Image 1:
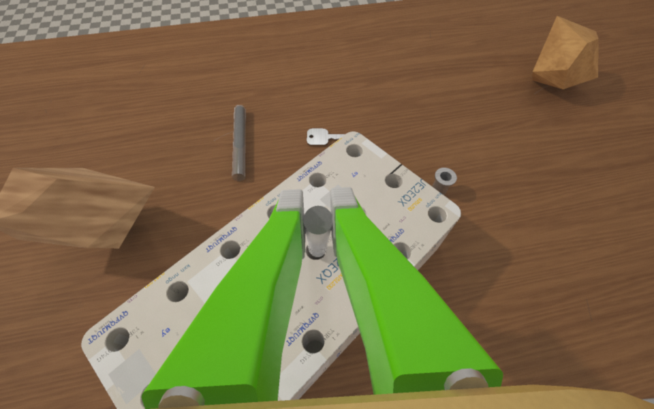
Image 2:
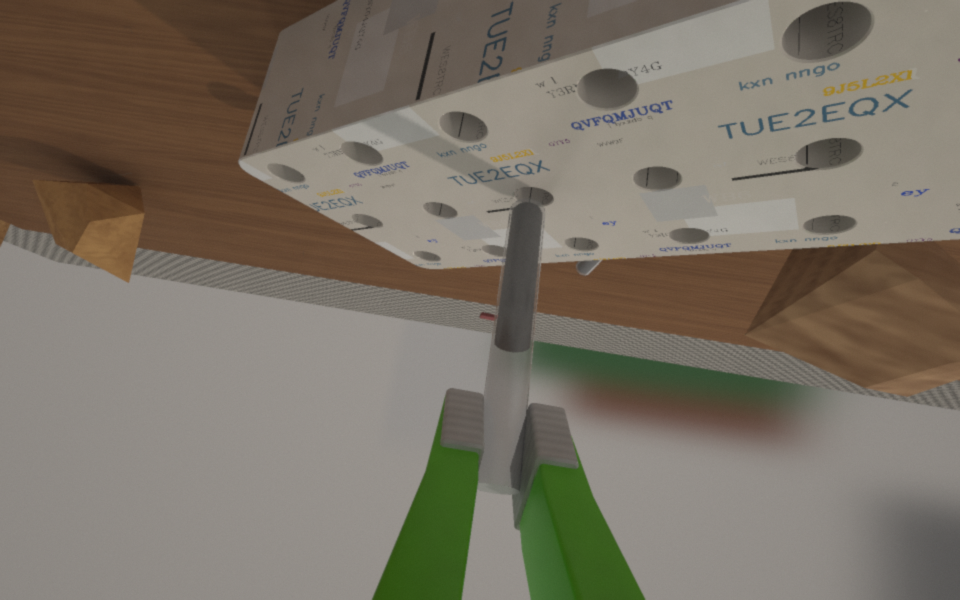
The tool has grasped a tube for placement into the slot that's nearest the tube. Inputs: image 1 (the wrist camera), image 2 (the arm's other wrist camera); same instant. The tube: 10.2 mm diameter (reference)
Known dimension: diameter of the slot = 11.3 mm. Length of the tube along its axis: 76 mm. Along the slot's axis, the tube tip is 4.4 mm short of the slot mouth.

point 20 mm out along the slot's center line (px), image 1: [315, 235]
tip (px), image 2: [527, 209]
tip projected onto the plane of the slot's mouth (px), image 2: [530, 195]
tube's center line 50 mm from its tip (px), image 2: [508, 372]
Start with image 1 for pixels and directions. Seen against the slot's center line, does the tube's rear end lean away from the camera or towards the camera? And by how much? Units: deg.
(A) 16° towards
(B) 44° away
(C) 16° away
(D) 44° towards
A
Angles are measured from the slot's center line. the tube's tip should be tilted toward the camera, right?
yes
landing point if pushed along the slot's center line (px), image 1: [317, 251]
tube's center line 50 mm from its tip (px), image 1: [317, 232]
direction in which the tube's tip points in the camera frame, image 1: [-0.03, 0.24, 0.97]
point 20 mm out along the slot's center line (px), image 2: [522, 262]
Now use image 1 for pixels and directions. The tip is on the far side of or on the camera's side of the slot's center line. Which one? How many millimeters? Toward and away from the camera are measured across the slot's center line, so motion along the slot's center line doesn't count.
camera's side, 0.6 mm
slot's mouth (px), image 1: [315, 250]
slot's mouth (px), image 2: [533, 197]
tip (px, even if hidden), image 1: [317, 248]
